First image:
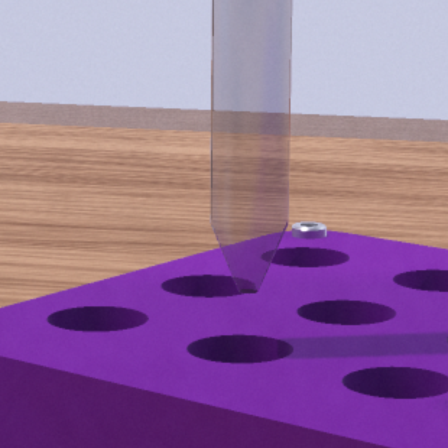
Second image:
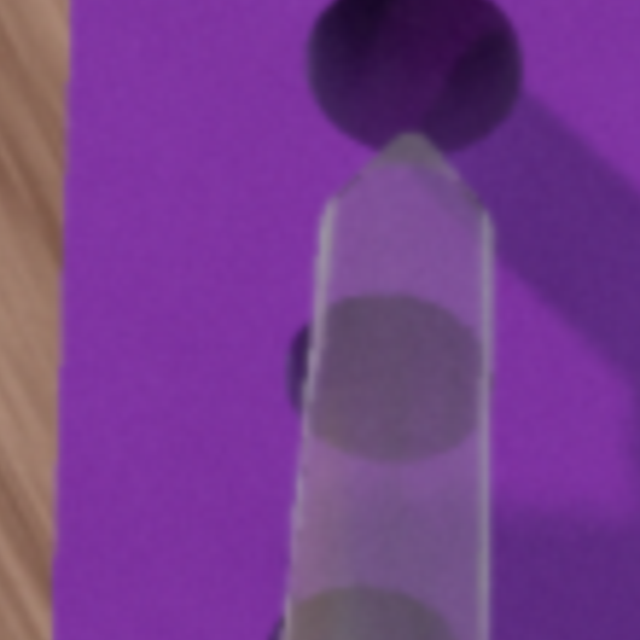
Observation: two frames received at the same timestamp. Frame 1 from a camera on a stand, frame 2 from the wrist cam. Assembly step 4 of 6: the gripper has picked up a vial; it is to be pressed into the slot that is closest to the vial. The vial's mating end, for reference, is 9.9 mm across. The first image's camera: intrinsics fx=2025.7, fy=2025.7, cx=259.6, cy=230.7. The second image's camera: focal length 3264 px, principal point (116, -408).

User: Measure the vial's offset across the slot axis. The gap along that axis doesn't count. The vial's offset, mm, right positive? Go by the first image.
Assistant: 1 mm
